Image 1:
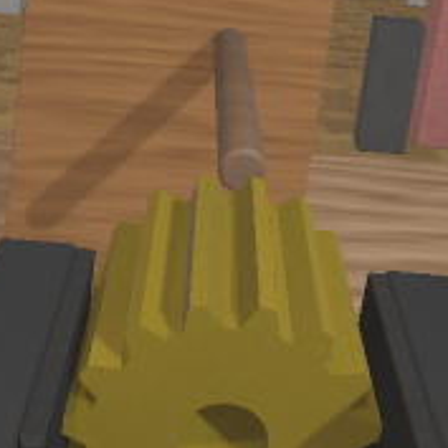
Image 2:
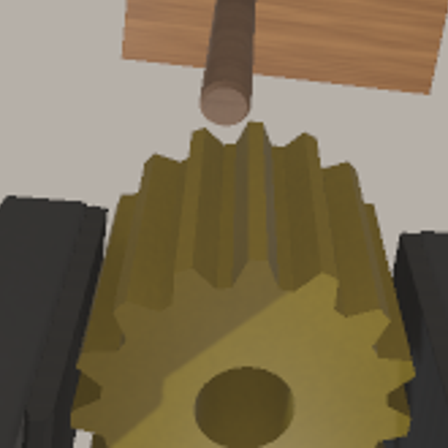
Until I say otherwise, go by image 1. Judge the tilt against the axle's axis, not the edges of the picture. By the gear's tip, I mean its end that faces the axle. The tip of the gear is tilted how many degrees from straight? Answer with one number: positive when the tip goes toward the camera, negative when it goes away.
+2°
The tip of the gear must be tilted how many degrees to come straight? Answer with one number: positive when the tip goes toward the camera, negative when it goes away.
-2°
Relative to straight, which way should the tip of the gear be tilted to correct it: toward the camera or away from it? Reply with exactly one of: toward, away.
away
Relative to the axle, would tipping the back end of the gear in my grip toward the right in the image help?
Yes
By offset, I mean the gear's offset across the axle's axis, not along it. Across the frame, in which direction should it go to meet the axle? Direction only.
right
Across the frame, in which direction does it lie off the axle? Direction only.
left
